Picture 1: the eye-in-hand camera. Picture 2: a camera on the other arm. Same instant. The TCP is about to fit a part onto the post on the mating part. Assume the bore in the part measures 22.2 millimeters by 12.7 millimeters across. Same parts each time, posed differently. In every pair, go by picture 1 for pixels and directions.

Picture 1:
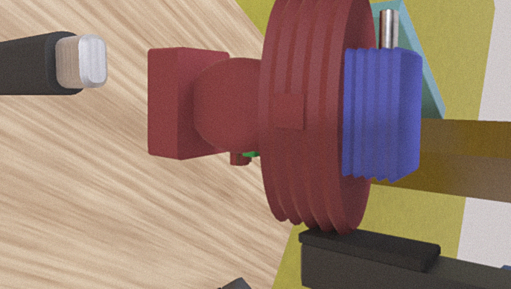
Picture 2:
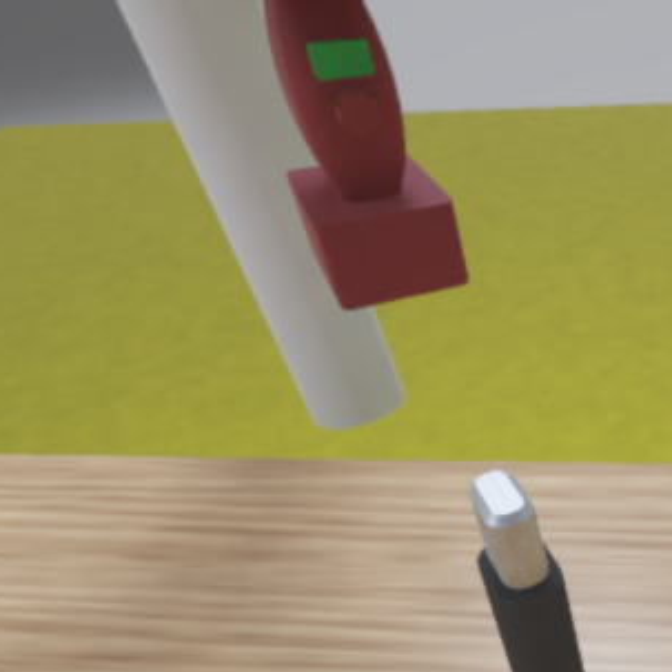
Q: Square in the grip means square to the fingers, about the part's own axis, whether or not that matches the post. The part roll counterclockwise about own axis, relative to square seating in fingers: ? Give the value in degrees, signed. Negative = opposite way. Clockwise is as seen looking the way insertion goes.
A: 2
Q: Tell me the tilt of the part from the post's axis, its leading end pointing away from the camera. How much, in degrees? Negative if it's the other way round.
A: -1
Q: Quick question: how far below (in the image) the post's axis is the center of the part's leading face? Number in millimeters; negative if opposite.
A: 14.0
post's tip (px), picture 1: [96, 60]
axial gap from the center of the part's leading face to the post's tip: 58.0 mm

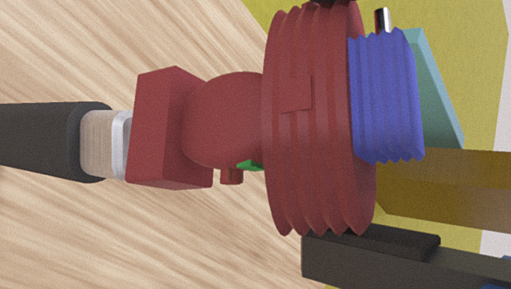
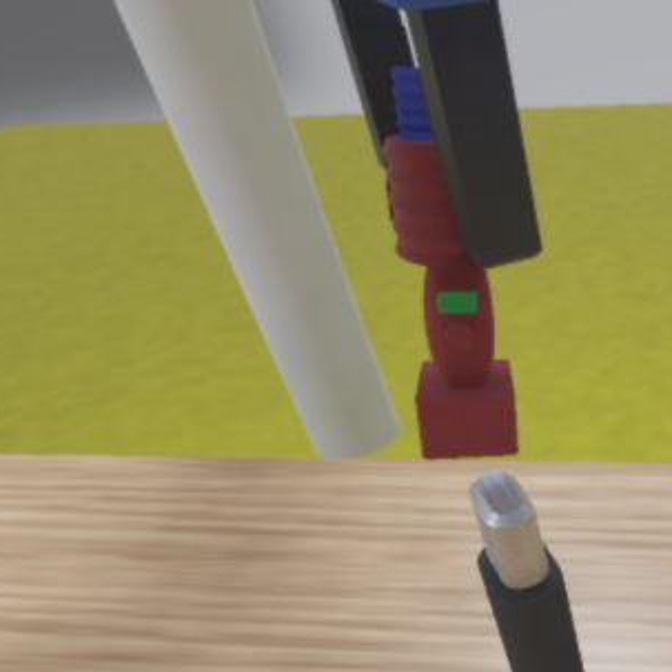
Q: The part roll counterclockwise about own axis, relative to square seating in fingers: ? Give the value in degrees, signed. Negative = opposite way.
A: -16
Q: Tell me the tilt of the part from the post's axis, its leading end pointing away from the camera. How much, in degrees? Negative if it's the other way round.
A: -10
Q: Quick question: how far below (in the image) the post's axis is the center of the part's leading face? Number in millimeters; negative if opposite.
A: -3.8
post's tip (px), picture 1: [133, 145]
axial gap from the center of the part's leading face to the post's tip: 13.9 mm
